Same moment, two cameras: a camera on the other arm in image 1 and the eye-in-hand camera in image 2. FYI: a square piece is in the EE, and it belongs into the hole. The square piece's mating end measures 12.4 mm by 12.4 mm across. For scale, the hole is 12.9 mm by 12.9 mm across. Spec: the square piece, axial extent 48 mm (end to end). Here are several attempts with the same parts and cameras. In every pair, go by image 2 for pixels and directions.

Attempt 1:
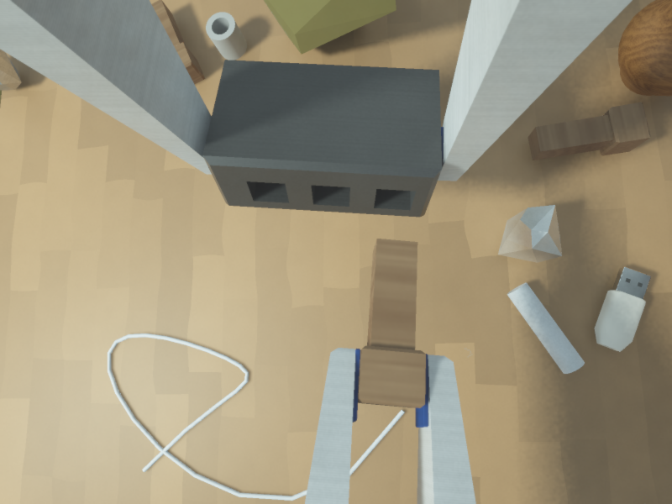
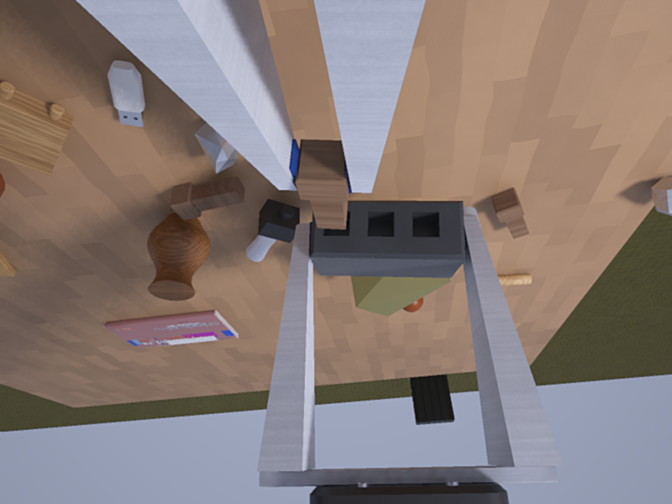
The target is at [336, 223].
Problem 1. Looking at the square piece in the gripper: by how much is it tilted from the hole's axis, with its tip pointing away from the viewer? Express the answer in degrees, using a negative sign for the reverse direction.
-3

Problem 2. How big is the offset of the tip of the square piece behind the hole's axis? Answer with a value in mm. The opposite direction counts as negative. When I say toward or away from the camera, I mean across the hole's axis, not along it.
-2.9
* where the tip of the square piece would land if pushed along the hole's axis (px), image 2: [336, 229]

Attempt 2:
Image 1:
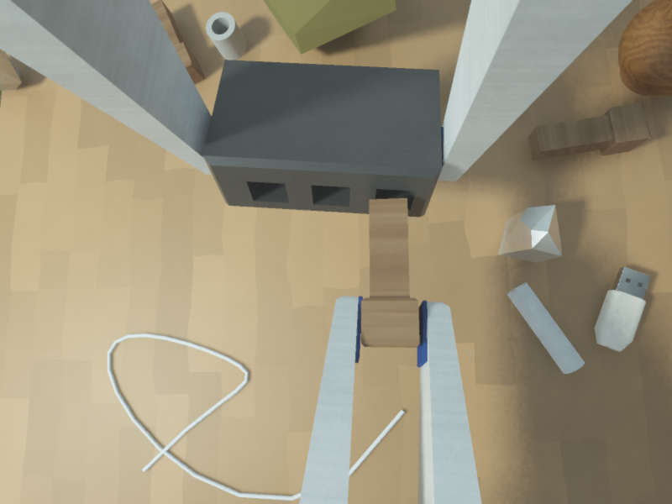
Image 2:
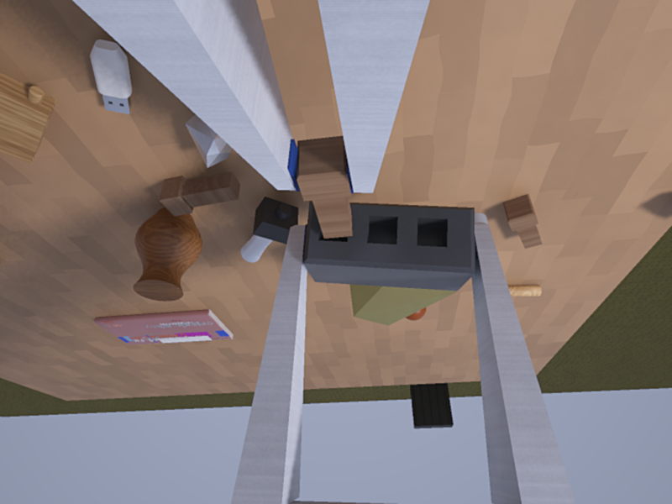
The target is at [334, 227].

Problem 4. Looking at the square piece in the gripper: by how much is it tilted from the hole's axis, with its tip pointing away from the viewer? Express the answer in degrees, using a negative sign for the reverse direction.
-11

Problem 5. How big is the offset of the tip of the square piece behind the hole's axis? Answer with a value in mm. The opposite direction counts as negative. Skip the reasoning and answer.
0.2
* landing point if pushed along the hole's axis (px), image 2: [338, 226]

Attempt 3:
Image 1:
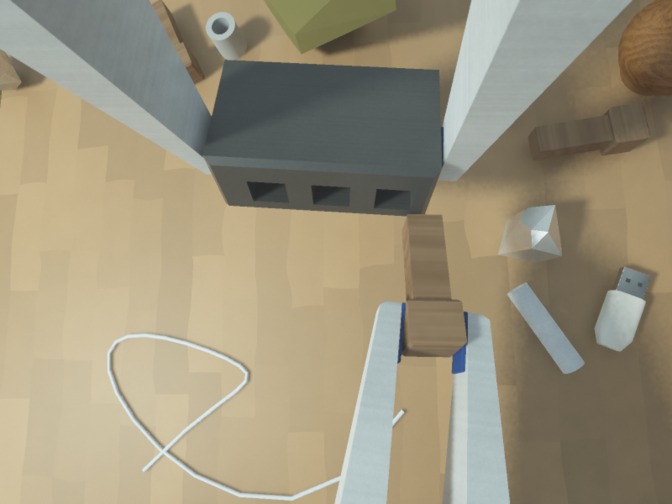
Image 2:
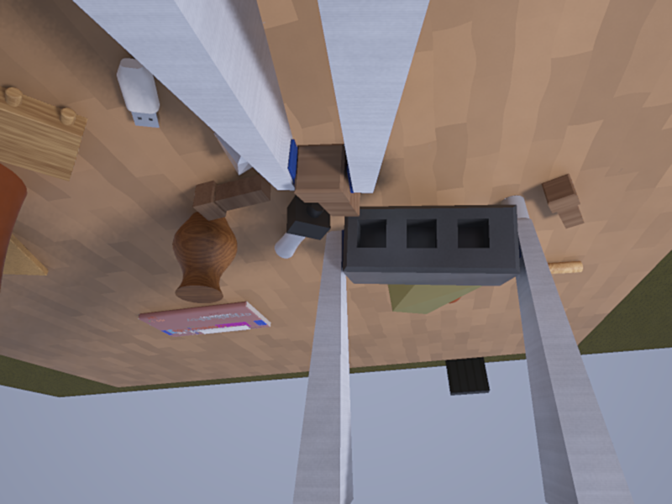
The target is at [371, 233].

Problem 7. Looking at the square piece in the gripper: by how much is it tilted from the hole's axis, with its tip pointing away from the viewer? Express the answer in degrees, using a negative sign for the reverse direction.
2

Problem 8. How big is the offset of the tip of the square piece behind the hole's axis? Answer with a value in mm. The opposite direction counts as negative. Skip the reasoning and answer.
17.4
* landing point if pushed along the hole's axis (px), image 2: [346, 203]

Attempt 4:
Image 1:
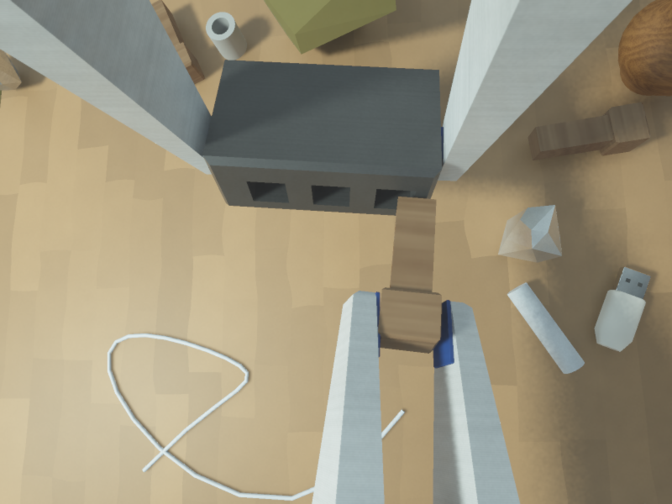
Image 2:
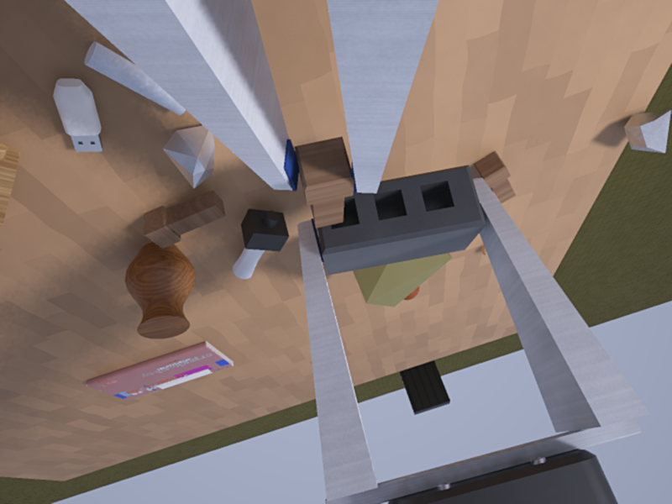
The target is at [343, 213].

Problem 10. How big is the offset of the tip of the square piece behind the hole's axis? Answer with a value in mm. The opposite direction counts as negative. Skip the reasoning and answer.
1.1
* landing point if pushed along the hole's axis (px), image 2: [326, 213]
